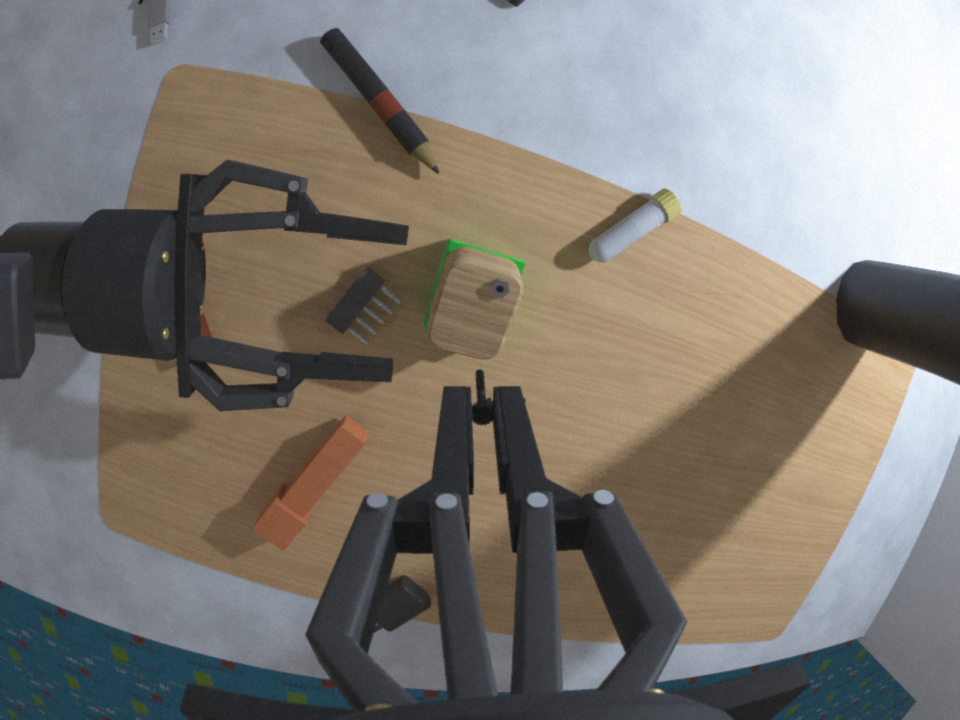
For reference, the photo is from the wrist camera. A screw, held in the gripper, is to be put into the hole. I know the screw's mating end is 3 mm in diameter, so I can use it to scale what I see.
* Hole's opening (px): (500,289)
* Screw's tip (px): (479,372)
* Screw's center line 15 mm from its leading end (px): (481,397)
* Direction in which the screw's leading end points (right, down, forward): [-0.04, -0.49, 0.87]
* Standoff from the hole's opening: 89.1 mm
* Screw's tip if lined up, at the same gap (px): (518,383)
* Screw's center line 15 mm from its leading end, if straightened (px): (481,397)
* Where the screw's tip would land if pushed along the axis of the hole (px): (473,280)
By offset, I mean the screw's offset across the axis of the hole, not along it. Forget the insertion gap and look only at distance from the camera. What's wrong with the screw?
Too close to the camera.
